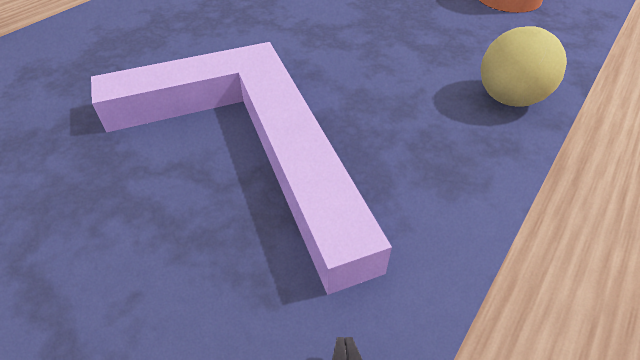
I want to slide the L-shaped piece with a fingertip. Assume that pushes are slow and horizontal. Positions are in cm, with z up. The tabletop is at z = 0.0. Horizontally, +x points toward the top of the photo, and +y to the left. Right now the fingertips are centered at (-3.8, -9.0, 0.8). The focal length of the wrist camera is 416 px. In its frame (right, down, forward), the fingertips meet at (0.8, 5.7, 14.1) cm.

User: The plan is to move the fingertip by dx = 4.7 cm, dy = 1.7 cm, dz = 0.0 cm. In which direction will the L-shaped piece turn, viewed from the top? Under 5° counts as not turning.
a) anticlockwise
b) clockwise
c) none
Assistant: c

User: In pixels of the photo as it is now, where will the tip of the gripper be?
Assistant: (298, 234)

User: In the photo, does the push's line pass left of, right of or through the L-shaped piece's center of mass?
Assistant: Through it
